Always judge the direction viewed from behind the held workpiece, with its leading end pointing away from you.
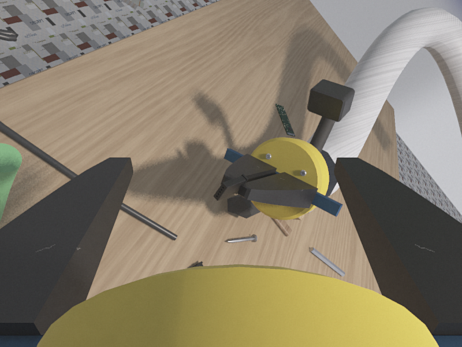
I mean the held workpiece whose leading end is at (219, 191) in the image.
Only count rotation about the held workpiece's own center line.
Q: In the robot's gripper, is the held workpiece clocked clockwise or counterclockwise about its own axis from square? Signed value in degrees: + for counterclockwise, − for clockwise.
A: +19
